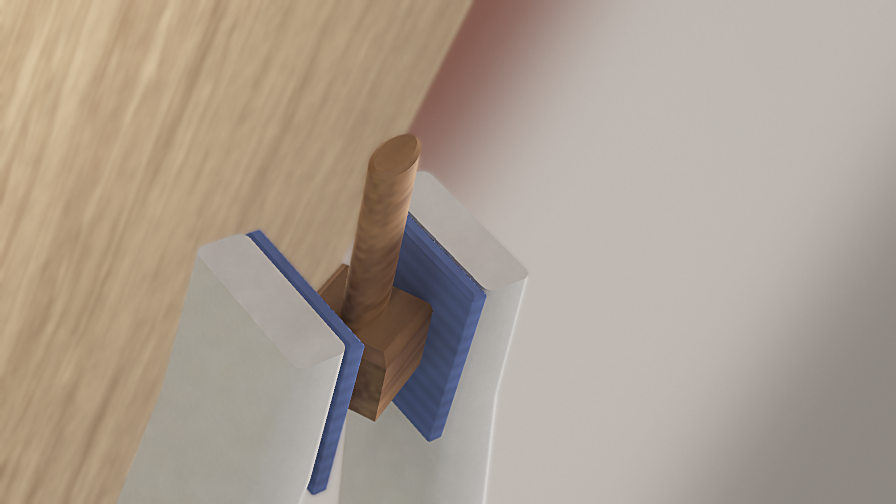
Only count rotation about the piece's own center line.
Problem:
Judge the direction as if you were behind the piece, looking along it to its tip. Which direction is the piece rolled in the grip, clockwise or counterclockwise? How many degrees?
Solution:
clockwise, 25°

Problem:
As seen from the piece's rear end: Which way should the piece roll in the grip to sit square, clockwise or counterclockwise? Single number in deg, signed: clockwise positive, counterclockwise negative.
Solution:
-25
